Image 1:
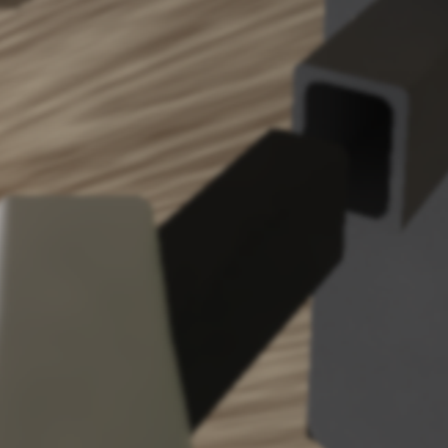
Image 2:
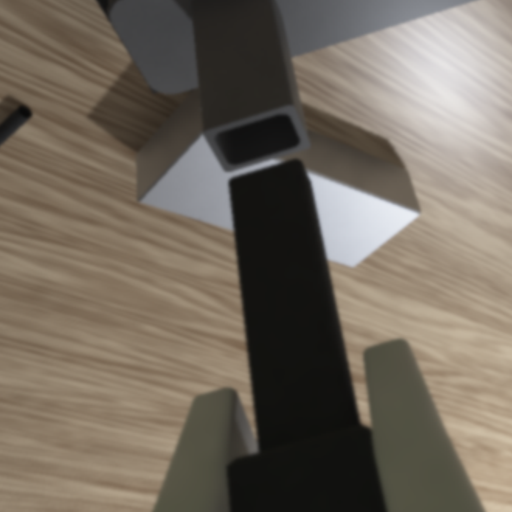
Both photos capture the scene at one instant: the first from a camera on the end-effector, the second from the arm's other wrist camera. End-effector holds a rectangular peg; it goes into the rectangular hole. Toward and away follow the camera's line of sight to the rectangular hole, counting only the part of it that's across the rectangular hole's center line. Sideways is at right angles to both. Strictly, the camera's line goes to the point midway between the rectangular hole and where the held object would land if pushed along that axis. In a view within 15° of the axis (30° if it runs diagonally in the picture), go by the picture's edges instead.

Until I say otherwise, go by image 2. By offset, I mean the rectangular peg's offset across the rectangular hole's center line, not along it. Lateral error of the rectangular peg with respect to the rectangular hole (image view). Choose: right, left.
Right
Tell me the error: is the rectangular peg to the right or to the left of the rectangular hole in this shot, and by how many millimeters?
To the right, 1 millimeter
